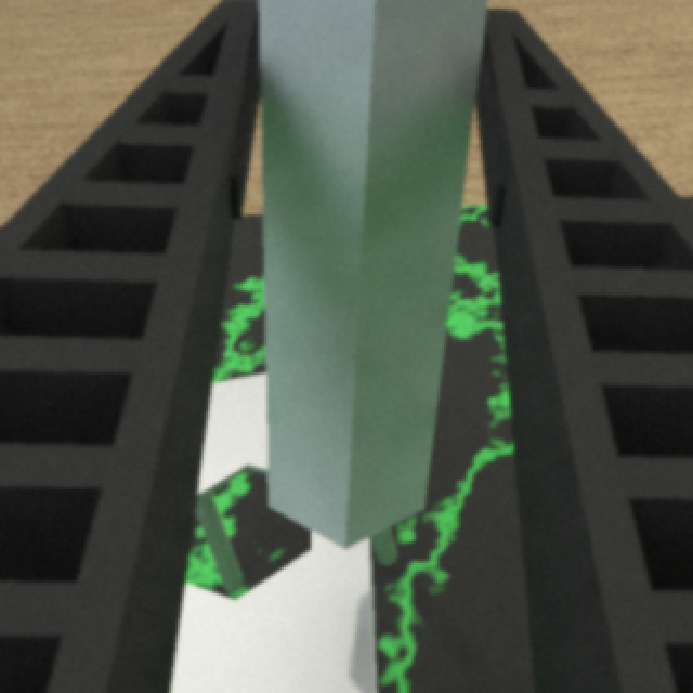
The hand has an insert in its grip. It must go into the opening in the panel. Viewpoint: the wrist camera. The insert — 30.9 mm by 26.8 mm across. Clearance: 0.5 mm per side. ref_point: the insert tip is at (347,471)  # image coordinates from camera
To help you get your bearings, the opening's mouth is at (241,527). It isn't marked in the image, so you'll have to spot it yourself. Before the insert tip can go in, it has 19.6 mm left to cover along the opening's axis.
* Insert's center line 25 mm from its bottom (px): (352,381)
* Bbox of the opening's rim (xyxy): [167, 466, 312, 597]
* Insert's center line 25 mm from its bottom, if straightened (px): (318,365)
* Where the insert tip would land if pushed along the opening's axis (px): (368,546)
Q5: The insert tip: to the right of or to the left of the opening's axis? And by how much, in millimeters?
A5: 21 mm right
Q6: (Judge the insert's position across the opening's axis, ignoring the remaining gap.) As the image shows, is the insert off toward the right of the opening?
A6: Yes
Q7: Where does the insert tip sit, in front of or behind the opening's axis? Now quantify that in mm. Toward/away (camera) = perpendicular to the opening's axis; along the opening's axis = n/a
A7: 16 mm in front
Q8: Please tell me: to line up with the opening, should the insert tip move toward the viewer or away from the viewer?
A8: Away
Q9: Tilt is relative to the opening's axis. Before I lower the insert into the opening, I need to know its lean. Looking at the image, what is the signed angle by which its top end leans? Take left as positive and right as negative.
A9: -9.9°
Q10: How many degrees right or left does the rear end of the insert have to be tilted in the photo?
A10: 9.9° left.
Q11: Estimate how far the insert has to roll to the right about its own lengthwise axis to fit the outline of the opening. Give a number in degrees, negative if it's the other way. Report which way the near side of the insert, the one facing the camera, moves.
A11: 3.2
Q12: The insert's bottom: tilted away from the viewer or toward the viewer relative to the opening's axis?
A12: Away
